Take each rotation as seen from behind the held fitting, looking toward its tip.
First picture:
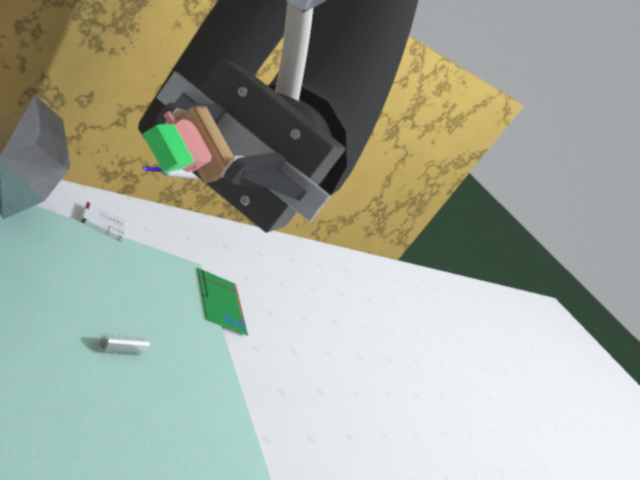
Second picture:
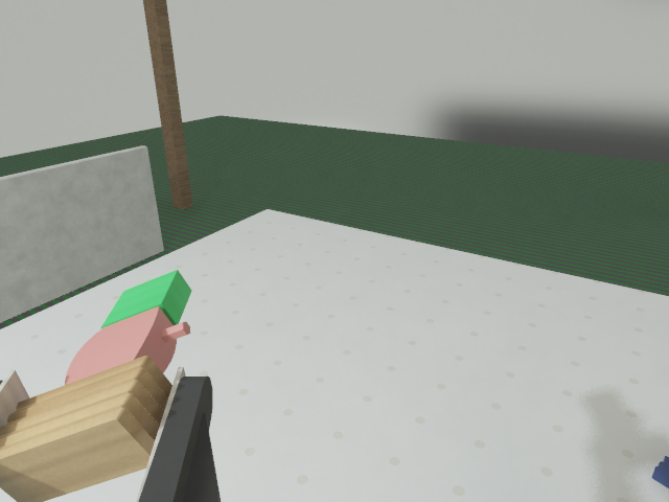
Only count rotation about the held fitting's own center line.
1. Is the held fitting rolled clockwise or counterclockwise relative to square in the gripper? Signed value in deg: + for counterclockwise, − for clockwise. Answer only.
23
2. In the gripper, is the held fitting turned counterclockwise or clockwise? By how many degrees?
counterclockwise, 23 deg
